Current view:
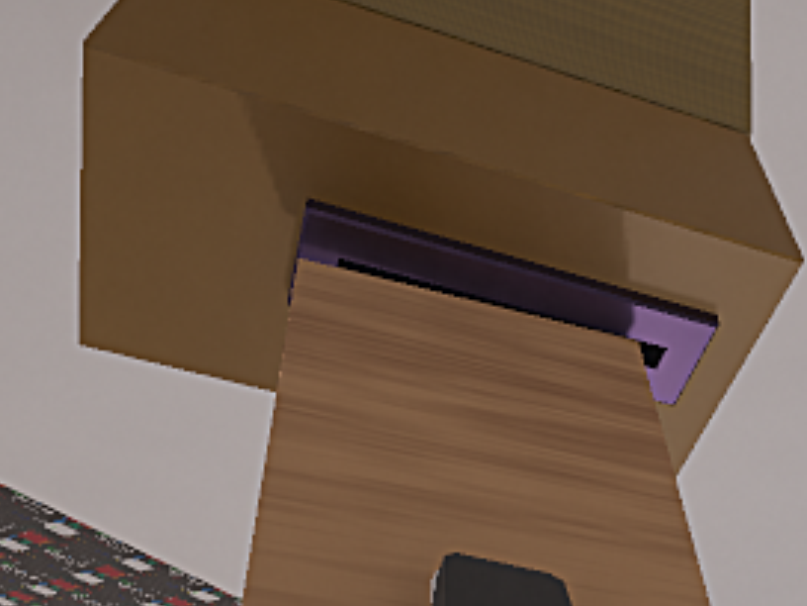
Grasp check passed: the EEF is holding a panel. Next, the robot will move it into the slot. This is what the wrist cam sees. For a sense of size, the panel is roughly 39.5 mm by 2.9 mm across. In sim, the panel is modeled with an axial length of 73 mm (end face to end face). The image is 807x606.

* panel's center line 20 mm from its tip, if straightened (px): (469, 421)
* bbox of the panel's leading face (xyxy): [294, 257, 637, 360]
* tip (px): (471, 311)
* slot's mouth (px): (504, 316)
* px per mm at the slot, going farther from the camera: 7.5

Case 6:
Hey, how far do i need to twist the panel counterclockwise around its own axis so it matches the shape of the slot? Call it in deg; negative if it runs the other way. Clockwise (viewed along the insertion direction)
0

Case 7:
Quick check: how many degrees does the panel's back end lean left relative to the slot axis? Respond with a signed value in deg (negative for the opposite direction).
-3
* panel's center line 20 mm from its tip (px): (479, 423)
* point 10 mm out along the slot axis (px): (505, 366)
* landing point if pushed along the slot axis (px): (472, 298)
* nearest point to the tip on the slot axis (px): (505, 329)
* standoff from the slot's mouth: 2.7 mm
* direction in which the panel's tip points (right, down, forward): [-0.04, -0.72, 0.69]

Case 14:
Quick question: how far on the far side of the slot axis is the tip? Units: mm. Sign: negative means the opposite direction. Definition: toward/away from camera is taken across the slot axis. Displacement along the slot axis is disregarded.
-2.3

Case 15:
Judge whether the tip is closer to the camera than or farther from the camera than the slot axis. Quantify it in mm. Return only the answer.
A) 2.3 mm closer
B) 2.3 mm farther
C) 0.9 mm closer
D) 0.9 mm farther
A
